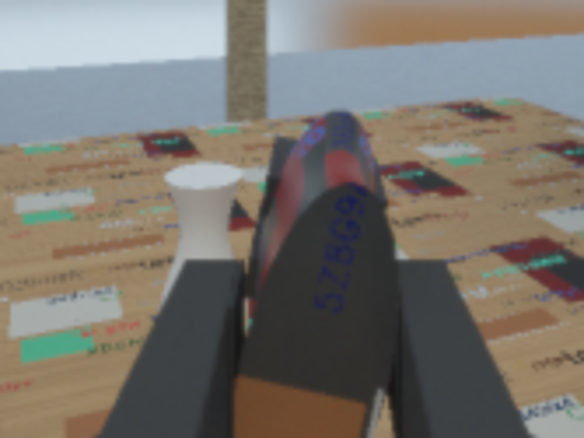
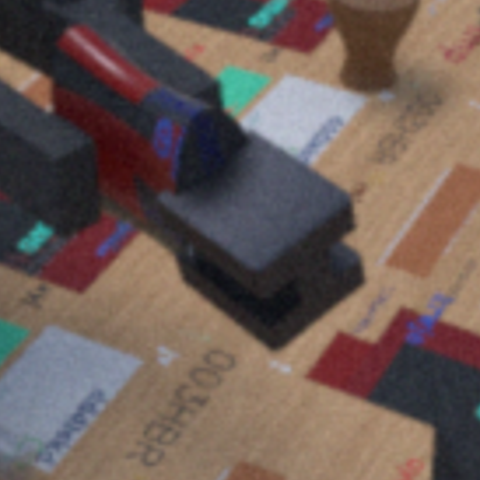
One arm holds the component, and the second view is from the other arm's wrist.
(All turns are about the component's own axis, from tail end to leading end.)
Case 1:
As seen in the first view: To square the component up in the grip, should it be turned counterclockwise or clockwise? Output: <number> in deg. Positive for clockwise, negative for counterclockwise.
-13
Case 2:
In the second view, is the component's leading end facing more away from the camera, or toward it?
Toward
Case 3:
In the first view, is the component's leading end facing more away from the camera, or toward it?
Away
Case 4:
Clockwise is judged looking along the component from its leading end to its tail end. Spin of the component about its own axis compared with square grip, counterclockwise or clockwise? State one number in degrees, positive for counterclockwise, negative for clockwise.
13
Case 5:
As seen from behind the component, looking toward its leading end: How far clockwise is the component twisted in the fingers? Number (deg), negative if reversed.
13
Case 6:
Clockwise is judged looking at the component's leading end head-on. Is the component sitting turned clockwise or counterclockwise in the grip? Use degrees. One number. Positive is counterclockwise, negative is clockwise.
13
